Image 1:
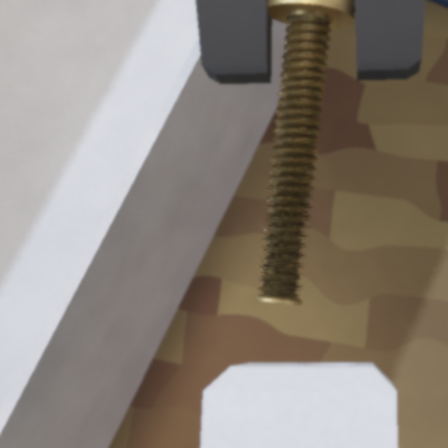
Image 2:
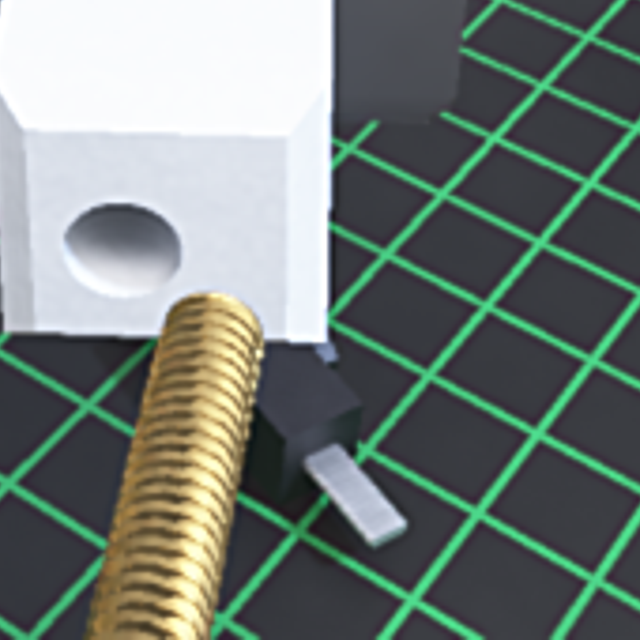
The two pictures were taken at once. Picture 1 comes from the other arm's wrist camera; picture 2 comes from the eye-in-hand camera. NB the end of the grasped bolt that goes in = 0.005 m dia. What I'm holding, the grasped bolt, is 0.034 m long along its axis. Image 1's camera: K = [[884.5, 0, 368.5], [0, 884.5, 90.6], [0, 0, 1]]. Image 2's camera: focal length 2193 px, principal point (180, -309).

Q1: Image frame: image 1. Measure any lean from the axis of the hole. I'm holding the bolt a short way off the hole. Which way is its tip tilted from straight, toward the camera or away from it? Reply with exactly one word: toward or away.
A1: away

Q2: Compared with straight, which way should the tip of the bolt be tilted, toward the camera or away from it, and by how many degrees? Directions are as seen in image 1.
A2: Toward the camera, 4°

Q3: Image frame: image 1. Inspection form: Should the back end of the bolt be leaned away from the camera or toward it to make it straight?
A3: The back end should be leaned 4° away from the camera.

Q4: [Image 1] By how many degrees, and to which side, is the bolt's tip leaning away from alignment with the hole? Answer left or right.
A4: 5 degrees, left

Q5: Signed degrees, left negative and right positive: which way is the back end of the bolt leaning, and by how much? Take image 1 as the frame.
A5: +5°

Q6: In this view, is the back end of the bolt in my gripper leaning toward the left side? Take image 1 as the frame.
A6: No

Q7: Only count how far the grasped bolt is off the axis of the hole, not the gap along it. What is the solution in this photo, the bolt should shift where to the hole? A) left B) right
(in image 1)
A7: B
